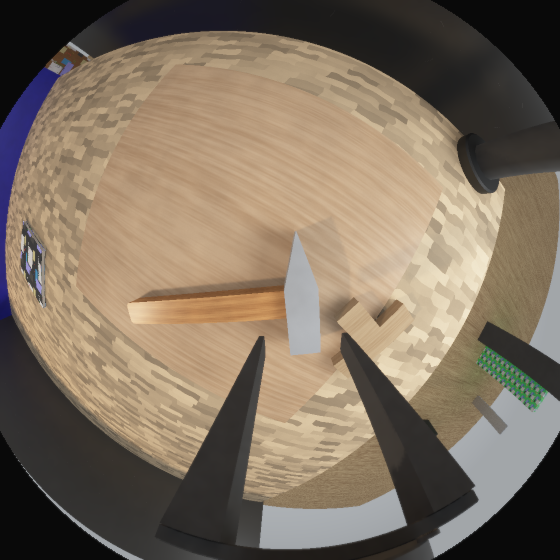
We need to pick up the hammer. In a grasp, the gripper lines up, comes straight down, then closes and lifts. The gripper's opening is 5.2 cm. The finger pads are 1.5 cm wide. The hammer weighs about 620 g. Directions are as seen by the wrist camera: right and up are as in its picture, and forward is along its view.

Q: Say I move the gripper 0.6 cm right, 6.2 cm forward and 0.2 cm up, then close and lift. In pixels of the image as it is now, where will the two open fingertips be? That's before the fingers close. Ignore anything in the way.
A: (275, 323) and (328, 320)

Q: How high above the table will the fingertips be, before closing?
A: 0.9 cm

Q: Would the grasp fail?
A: No.
